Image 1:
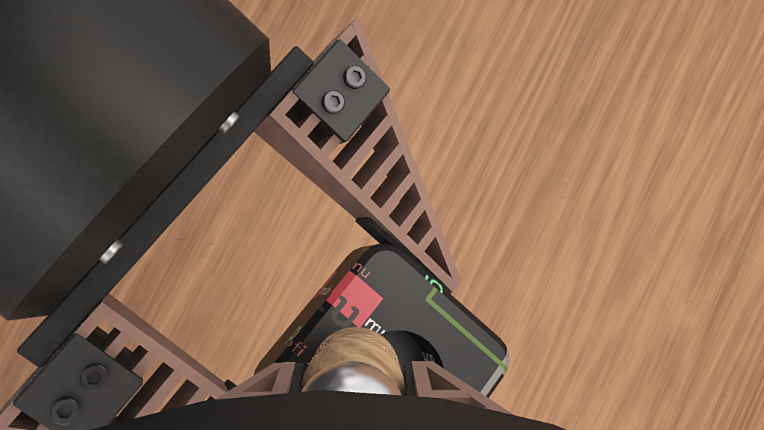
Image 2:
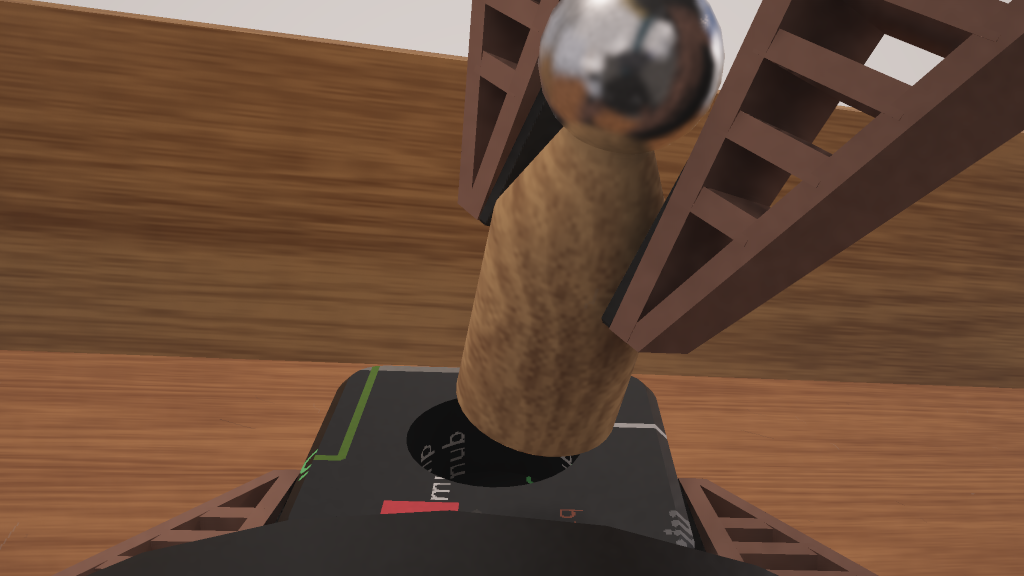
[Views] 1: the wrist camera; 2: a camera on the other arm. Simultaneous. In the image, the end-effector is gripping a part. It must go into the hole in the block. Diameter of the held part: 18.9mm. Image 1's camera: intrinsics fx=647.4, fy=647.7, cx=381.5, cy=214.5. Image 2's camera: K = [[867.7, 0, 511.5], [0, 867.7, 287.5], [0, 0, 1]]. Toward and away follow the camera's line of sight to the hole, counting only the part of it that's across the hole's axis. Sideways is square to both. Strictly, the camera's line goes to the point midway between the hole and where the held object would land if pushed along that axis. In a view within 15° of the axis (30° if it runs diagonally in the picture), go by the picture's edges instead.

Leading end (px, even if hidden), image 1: (355, 371)
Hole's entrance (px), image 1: (398, 381)
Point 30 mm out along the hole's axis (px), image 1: (444, 404)
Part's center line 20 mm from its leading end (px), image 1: (353, 389)
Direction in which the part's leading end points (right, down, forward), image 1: [-0.02, 0.07, 1.00]
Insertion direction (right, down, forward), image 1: [-0.28, 0.09, 0.96]
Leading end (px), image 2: (535, 402)
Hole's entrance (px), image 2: (495, 436)
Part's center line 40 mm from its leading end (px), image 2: (626, 73)
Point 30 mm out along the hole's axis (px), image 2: (497, 225)
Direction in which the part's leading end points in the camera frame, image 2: [-0.20, 0.83, 0.52]
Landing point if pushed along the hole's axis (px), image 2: (532, 494)
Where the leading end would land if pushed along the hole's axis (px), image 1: (342, 363)
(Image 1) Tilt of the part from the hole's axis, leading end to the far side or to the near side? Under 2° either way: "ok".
Far side
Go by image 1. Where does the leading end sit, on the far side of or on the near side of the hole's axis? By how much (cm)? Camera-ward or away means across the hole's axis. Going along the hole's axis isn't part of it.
Near side, 1.41 cm
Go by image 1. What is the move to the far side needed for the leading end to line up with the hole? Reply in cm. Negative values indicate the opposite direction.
1.41
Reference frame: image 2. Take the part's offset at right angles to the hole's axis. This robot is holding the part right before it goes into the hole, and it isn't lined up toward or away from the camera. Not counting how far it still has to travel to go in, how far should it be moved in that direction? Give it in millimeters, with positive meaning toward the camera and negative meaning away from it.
-13.4 mm
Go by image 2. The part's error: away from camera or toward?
Toward the camera.
